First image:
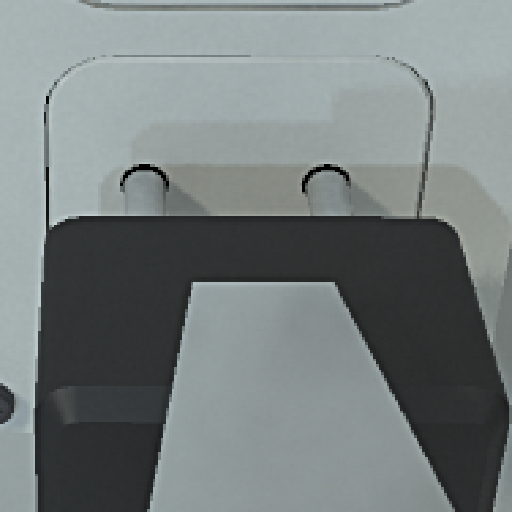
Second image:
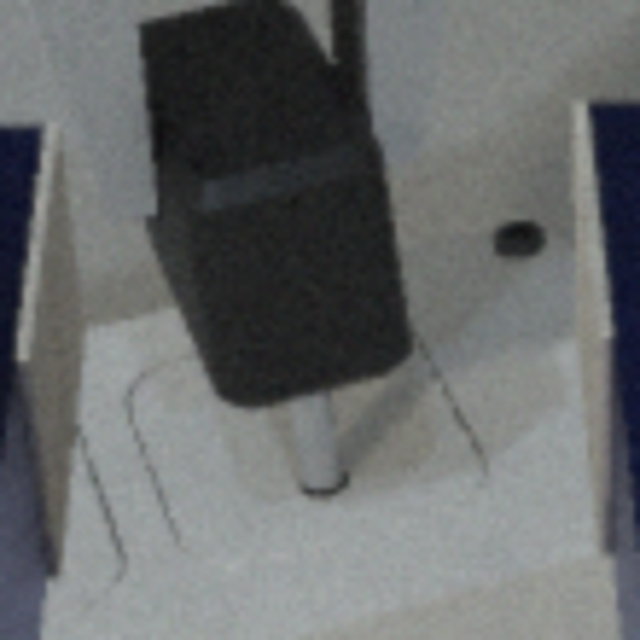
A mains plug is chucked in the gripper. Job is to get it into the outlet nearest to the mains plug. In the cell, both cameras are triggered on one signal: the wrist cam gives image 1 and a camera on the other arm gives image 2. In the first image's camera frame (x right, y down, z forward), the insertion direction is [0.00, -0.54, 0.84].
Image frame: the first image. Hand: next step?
It's lined up and straight, so push it straight in.
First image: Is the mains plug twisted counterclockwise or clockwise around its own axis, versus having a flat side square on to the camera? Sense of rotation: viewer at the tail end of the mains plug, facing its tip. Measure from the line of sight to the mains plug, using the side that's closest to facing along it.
clockwise
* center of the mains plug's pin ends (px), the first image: (235, 184)
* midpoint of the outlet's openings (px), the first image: (235, 184)
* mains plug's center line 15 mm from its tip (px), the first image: (246, 280)
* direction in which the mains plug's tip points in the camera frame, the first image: [0.00, -0.54, 0.84]
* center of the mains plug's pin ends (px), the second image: (301, 431)
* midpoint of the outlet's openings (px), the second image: (301, 432)
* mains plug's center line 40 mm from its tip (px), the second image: (239, 89)
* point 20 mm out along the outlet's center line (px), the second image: (271, 267)
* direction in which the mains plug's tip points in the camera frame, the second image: [0.12, 0.84, 0.53]
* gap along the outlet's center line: 0.1 mm
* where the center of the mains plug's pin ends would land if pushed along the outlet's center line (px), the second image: (301, 433)
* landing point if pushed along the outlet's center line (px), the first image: (235, 183)
